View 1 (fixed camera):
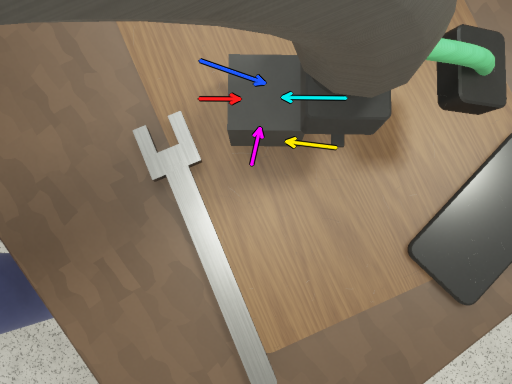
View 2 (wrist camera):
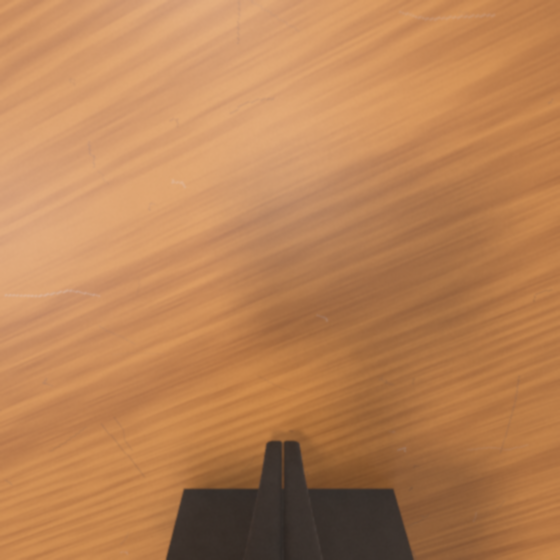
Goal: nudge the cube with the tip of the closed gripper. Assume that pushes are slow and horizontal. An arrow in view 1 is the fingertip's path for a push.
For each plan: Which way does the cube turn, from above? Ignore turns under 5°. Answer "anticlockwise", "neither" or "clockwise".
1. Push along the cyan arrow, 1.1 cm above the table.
anticlockwise
